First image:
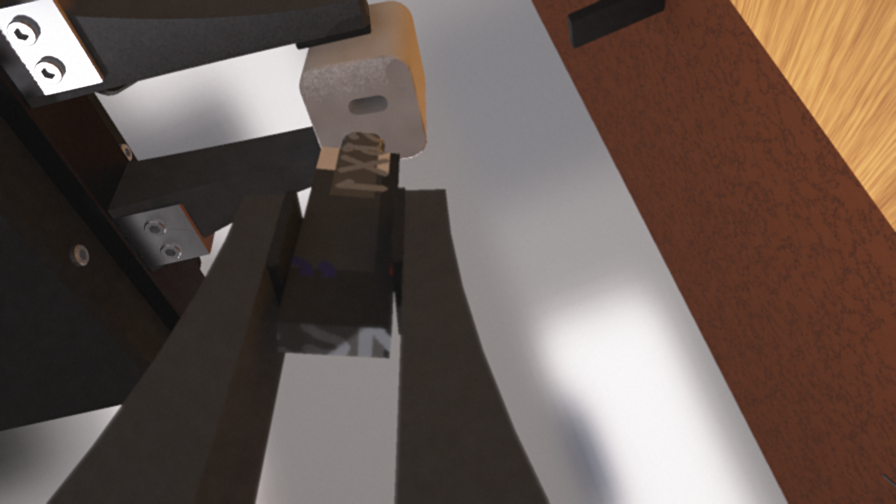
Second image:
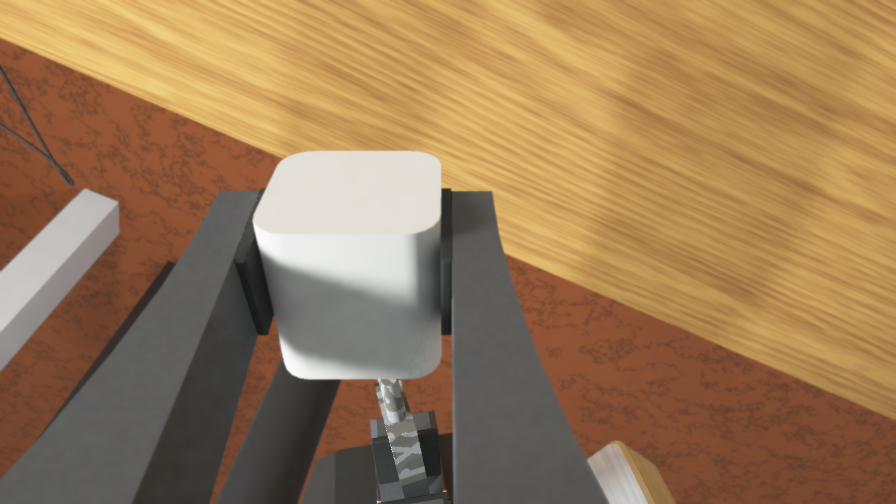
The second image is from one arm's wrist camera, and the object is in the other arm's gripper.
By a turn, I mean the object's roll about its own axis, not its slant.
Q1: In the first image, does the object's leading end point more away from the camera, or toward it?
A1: Away
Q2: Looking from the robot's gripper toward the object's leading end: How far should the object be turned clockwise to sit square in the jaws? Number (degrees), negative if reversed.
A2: -7.8
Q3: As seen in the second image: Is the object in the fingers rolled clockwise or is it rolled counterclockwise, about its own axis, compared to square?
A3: Counterclockwise
